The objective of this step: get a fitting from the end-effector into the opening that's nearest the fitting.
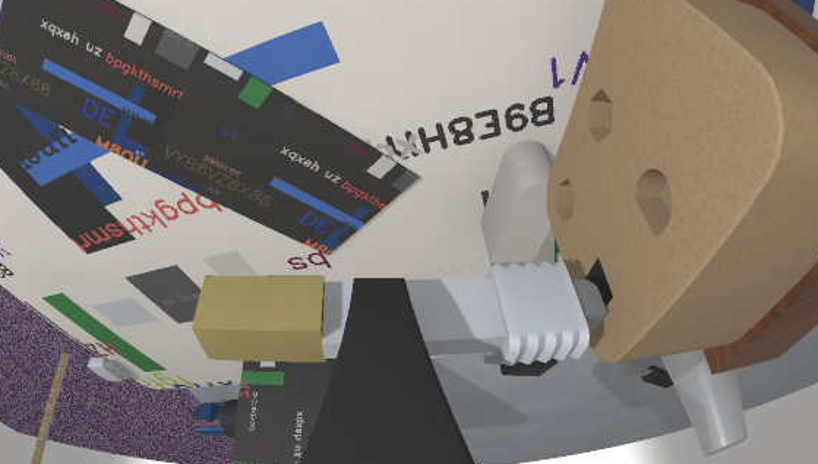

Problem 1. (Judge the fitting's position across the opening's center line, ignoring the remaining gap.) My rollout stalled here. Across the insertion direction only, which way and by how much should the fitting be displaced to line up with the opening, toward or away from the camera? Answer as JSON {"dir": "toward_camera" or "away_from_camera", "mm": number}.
{"dir": "away_from_camera", "mm": 2}
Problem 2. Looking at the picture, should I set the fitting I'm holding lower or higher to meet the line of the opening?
higher
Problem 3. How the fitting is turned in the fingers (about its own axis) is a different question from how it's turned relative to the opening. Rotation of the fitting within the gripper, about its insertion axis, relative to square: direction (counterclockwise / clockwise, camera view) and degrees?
counterclockwise, 12°
